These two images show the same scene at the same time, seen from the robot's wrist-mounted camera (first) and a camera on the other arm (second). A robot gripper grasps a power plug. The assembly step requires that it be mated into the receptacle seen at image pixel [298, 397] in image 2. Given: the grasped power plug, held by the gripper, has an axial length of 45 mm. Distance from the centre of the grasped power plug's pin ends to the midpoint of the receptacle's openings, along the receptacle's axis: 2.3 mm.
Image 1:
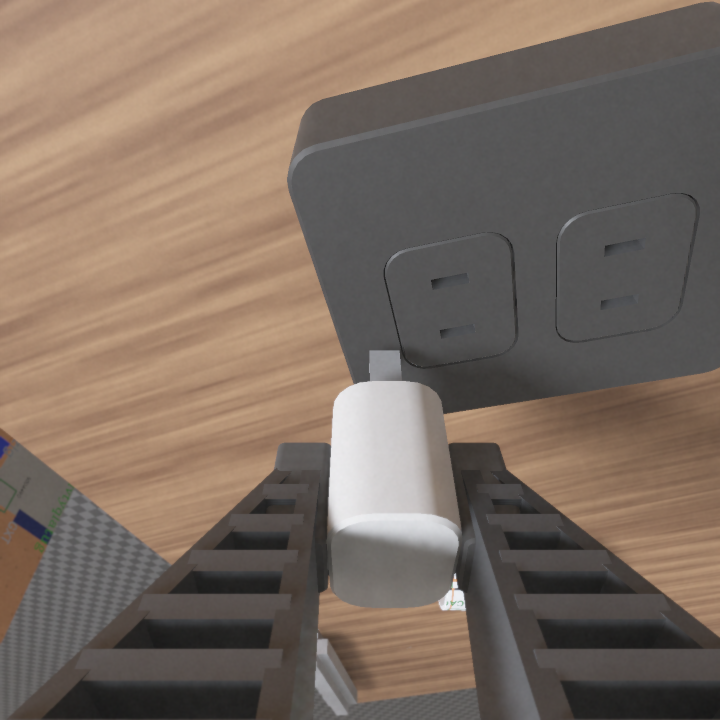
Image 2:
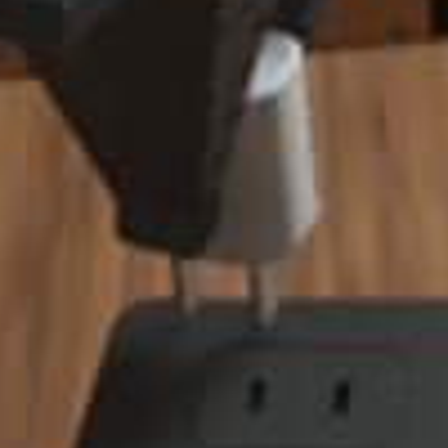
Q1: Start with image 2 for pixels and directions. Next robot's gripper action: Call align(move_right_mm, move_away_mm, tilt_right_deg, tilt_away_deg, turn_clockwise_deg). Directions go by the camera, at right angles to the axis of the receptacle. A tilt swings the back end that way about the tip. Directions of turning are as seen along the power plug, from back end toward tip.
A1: align(8.8, -19.5, 0, 0, -13)
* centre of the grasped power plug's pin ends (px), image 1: (383, 374)
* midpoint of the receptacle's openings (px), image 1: (454, 307)
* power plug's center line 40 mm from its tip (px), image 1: (391, 540)
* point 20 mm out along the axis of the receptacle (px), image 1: (469, 374)
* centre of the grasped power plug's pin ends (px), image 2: (228, 312)
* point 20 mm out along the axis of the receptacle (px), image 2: (286, 287)
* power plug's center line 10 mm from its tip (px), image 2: (221, 259)
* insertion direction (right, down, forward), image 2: [0.08, 0.82, 0.56]
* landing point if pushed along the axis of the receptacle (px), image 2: (230, 324)
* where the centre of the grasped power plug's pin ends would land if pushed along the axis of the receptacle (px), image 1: (383, 367)
